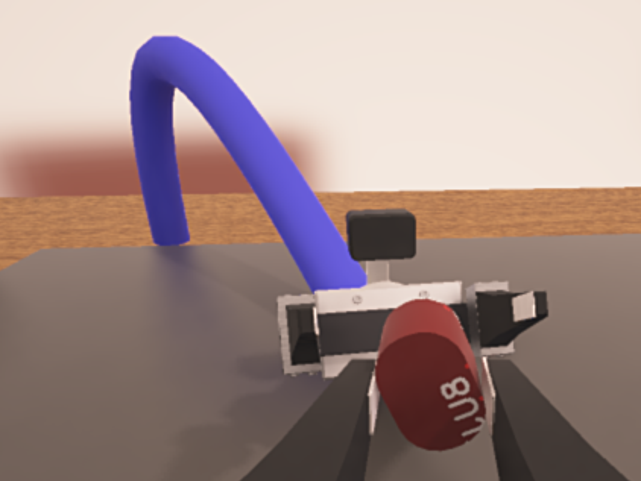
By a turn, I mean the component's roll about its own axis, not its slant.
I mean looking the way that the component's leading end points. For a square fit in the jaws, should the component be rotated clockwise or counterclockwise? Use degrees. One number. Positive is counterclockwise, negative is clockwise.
-24
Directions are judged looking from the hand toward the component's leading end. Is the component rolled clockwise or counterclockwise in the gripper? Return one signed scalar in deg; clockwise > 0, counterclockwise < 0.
-24
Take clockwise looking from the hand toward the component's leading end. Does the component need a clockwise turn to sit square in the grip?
Yes
